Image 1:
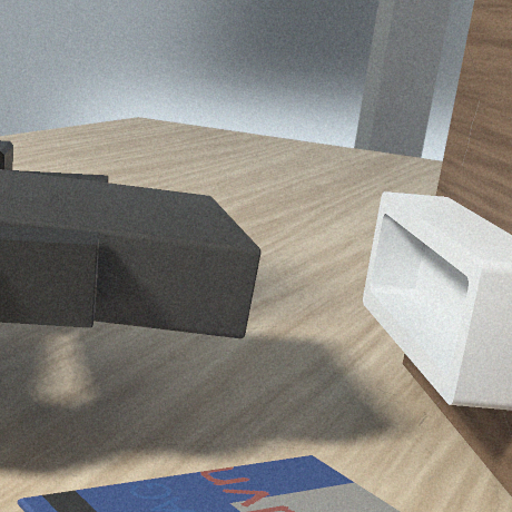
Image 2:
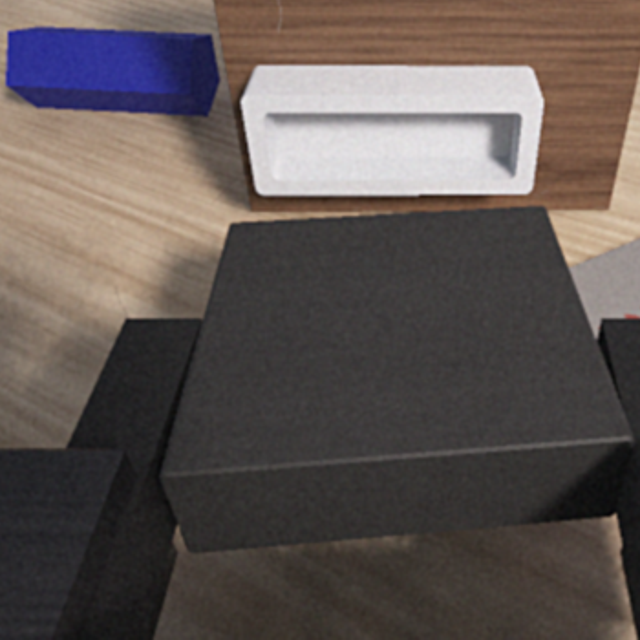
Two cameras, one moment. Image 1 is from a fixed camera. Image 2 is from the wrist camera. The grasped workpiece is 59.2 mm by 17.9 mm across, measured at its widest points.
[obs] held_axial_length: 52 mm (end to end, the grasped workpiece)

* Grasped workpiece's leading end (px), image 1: (226, 259)
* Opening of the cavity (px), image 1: (412, 285)
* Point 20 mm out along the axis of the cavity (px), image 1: (318, 277)
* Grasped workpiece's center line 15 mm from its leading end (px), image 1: (156, 251)
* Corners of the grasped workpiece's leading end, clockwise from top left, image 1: (211, 195), (262, 248), (244, 340), (198, 268)
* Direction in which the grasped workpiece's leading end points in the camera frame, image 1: [0.99, 0.12, 0.04]
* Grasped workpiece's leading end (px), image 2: (391, 250)
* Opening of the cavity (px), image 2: (394, 147)
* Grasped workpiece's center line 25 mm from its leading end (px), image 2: (396, 345)
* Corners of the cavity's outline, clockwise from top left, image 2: (262, 112), (523, 112), (515, 179), (272, 180)
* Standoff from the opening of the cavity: 4.01 cm
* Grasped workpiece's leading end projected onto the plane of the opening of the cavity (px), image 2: (394, 140)
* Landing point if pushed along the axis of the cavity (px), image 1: (414, 276)
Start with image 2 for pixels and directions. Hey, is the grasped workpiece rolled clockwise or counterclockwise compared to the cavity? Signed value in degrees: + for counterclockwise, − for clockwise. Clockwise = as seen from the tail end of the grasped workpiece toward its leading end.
+1
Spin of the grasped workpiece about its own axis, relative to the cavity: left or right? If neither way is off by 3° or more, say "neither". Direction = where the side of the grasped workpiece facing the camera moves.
neither
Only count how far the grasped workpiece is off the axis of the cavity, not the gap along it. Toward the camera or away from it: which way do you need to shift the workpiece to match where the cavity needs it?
Away
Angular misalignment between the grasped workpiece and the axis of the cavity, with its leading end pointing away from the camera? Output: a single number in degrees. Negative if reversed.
+3
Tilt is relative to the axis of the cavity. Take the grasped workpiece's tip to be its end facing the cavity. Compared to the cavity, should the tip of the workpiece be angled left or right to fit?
Right.
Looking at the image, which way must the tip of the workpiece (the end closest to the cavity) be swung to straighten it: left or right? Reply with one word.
right
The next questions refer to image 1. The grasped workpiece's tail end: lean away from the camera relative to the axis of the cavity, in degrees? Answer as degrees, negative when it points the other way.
-3
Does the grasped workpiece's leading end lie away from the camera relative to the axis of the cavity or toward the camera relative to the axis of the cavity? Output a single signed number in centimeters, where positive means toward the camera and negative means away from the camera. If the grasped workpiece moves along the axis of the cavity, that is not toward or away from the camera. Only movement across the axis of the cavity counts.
+0.05
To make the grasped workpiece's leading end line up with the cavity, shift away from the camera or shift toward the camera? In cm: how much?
Away, 0.05 cm
